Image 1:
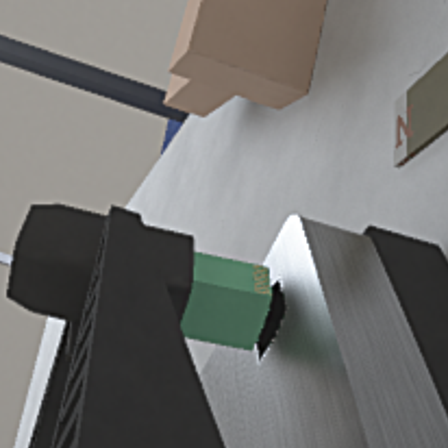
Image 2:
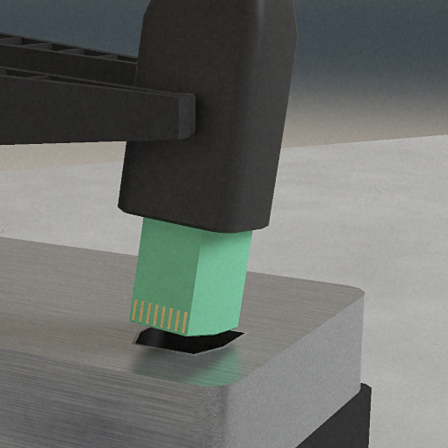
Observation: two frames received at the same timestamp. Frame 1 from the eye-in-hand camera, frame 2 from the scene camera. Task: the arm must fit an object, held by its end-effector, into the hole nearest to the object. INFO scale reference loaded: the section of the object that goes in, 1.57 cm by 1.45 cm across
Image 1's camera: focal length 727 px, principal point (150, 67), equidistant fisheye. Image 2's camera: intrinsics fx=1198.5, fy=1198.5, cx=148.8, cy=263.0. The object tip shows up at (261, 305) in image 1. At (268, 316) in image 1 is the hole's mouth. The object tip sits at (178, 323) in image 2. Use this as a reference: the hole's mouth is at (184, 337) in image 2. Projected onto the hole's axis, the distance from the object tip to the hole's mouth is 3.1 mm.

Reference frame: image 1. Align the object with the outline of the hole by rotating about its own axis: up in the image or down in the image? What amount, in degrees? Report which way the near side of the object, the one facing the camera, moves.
0°

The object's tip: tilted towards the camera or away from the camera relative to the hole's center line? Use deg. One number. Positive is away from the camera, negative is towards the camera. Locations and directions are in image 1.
-8

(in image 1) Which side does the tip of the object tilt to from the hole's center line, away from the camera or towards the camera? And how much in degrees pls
Towards, 8°

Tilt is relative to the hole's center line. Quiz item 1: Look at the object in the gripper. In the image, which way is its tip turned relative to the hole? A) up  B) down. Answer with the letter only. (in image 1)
A

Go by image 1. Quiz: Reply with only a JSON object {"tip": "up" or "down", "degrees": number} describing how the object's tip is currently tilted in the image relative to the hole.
{"tip": "up", "degrees": 3}

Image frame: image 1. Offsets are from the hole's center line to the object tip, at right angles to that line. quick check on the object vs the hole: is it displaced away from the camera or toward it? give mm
toward the camera, 1.5 mm
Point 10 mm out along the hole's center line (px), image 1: (229, 306)
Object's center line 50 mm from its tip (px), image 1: (44, 257)
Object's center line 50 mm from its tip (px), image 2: (221, 25)
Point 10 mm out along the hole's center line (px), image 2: (185, 281)
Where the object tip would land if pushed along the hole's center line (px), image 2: (177, 341)
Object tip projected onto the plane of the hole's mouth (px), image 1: (273, 308)

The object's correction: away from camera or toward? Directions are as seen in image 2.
Away from the camera.

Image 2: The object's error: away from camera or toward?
Toward the camera.
